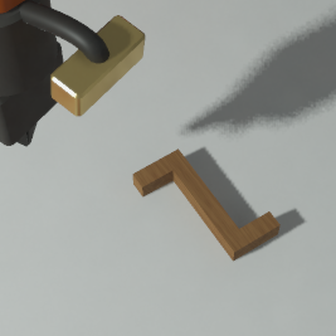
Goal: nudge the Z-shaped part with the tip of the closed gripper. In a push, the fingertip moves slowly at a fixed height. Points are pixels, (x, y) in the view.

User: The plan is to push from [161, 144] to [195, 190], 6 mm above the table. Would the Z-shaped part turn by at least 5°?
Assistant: No.
